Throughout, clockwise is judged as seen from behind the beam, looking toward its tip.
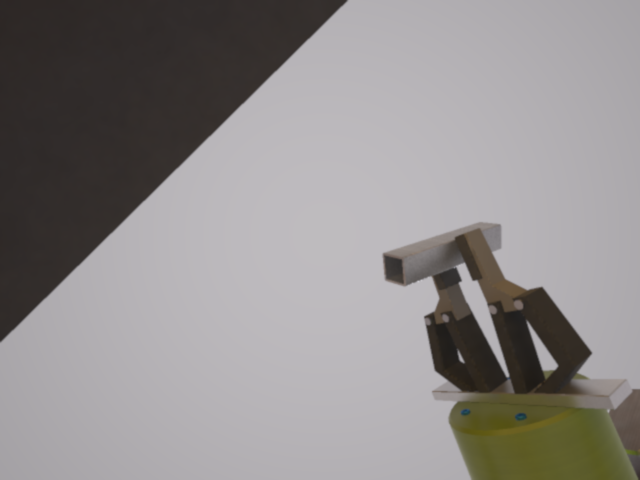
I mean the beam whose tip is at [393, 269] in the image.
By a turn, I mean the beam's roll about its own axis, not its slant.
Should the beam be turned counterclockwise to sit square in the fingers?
no
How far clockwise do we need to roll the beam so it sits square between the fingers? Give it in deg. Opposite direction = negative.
25
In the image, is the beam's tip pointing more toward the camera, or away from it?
toward
